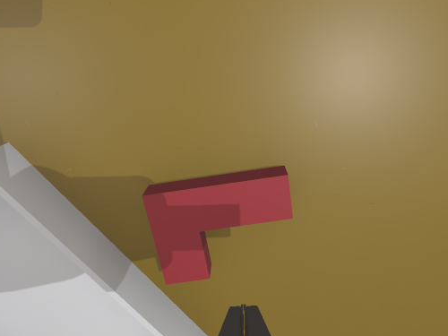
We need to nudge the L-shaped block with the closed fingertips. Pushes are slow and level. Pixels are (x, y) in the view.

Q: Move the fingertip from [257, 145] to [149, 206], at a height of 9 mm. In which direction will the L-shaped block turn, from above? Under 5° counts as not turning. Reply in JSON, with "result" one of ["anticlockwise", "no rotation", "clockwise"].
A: {"result": "anticlockwise"}
